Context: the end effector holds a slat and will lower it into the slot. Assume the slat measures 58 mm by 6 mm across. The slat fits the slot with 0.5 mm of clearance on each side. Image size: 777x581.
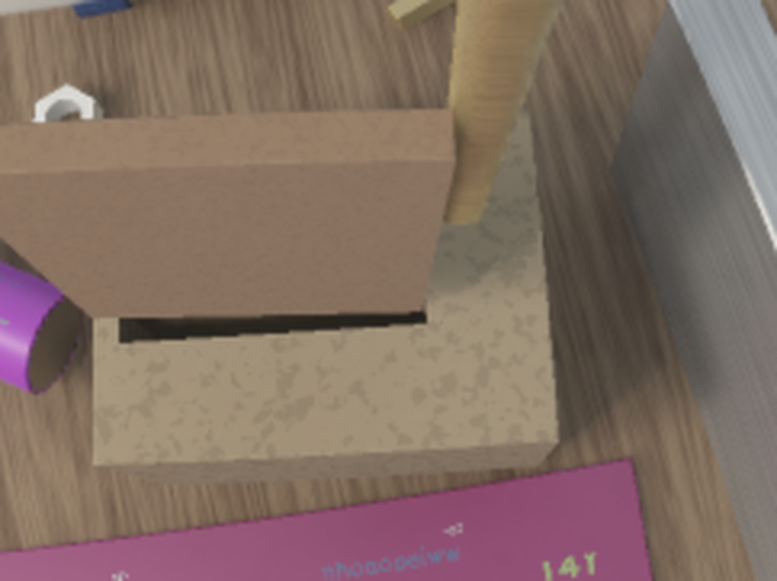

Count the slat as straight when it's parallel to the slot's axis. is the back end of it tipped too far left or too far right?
right
